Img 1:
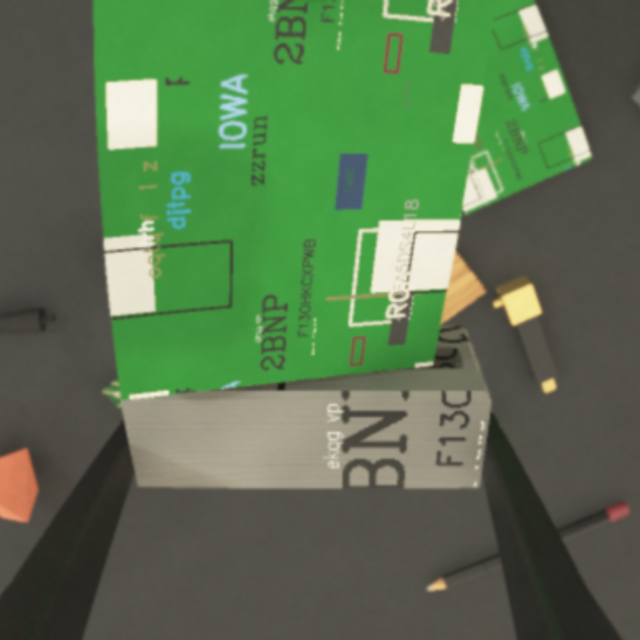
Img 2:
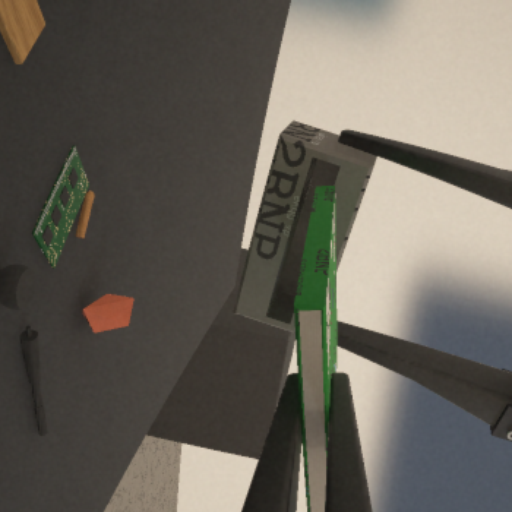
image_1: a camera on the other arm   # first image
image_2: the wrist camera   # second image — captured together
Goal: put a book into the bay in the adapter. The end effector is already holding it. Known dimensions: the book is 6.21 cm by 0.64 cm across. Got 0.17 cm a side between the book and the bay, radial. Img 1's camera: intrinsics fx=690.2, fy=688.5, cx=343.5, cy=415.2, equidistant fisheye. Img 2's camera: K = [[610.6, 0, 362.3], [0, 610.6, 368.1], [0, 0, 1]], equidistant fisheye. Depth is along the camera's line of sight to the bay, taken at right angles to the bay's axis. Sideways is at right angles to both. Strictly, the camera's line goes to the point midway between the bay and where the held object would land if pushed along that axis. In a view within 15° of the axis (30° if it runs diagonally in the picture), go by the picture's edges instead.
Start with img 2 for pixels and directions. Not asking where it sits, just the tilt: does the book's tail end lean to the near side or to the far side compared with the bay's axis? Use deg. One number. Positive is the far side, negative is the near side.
-6

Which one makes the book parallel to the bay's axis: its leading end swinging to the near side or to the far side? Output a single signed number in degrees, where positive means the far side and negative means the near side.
-6

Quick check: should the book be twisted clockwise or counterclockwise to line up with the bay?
clockwise

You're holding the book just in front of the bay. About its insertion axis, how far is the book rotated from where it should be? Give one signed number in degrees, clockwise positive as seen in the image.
-18°

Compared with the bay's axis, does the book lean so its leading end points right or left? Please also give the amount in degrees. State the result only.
5° left

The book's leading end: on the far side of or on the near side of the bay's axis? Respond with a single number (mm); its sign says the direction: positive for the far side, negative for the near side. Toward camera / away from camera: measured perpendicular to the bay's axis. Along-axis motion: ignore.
3.6

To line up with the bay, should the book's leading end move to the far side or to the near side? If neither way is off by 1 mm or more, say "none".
near side
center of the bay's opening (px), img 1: (307, 357)
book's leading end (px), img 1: (280, 374)
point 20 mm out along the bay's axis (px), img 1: (304, 268)
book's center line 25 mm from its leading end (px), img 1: (286, 258)
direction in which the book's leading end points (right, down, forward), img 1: [-0.09, 0.78, 0.62]
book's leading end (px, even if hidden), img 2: (327, 270)
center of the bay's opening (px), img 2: (300, 246)
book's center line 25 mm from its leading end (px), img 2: (324, 301)
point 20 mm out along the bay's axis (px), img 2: (288, 270)
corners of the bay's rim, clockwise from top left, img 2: (312, 157), (340, 166), (290, 324), (265, 316)
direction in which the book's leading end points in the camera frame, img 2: [-0.02, -0.53, 0.85]
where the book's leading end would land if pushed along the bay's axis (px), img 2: (328, 267)
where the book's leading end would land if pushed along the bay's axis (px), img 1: (281, 385)
